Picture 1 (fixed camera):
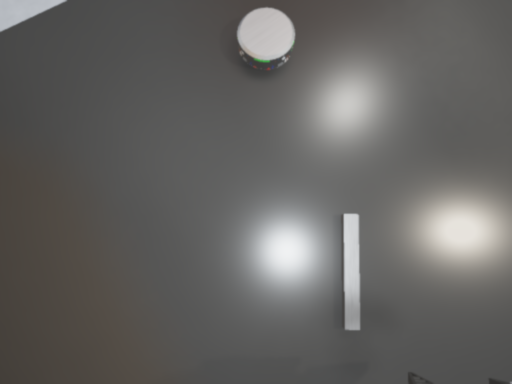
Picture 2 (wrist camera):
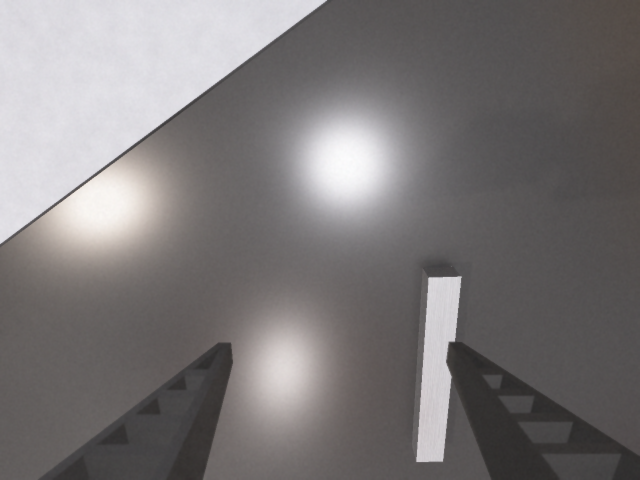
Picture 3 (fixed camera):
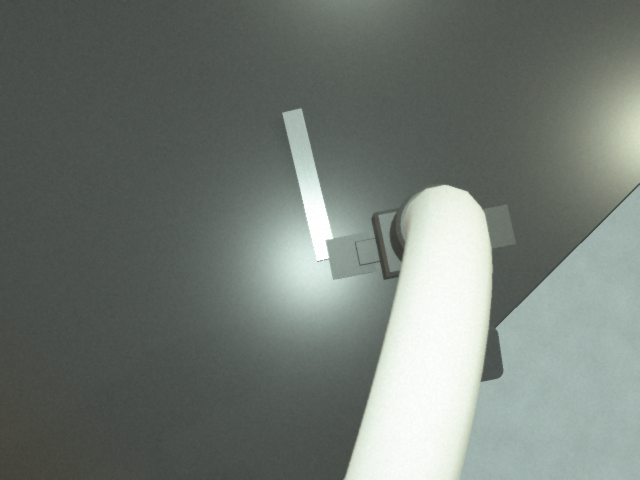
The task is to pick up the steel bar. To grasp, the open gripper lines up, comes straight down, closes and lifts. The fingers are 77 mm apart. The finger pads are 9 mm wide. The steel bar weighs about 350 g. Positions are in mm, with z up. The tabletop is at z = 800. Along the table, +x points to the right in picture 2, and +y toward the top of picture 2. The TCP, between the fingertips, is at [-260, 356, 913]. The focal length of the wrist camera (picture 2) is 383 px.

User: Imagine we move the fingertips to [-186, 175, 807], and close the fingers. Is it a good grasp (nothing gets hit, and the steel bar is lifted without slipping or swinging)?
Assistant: No.

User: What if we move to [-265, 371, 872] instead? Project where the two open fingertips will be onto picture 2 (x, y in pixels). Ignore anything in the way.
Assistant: [238, 266] and [411, 266]

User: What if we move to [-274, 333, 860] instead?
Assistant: [229, 325] and [381, 325]
